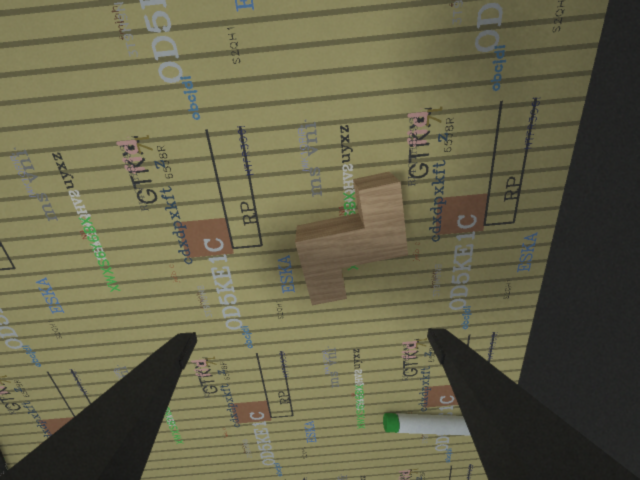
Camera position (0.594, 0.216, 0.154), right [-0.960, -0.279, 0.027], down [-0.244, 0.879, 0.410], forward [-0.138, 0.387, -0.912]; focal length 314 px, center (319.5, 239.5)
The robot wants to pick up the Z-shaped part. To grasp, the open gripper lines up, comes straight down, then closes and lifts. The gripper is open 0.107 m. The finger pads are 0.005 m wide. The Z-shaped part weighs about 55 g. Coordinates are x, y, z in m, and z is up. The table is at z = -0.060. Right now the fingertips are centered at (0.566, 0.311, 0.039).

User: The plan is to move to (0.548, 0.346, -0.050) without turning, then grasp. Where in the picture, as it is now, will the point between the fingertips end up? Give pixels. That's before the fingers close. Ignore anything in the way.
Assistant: (322, 294)

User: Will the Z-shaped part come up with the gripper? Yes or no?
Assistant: No

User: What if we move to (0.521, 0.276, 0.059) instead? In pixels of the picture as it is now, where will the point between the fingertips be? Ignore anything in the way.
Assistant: (453, 323)

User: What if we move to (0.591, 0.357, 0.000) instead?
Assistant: (254, 339)
